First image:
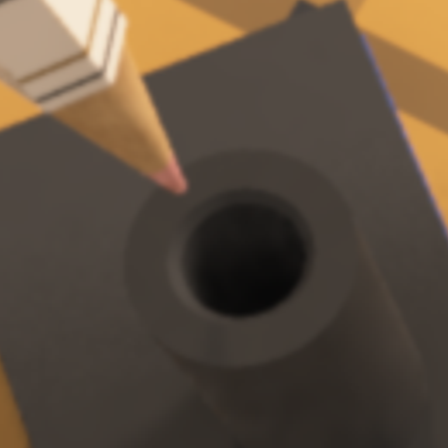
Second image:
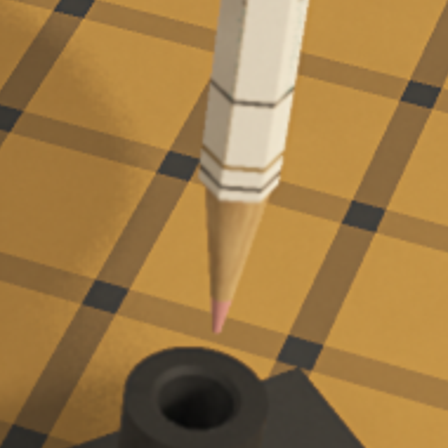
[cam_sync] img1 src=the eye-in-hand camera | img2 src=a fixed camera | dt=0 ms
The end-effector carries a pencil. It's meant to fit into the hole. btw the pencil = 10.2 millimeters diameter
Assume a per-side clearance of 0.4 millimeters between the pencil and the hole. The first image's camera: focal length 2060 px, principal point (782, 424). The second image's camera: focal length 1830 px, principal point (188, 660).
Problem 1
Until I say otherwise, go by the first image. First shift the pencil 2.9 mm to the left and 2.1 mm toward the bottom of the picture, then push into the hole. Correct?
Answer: No. That move goes the wrong way. Swing the pencil's rear end 5.1° to the right, pivoting on its leading end. Move the pencil 2.9 mm to the right and 2.1 mm toward the bottom of the picture. Then push it straight in.
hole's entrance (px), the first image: (241, 255)
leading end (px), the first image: (179, 187)
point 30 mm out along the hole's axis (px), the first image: (144, 103)
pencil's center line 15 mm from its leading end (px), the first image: (109, 106)
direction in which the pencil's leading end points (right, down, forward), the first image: [0.08, 0.31, 0.95]
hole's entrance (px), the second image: (196, 397)
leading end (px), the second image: (216, 330)
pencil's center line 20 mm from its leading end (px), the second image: (234, 207)
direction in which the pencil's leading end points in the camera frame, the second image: [-0.10, 0.66, 0.74]
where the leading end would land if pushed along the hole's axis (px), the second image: (208, 382)
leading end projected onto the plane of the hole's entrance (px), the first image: (209, 234)
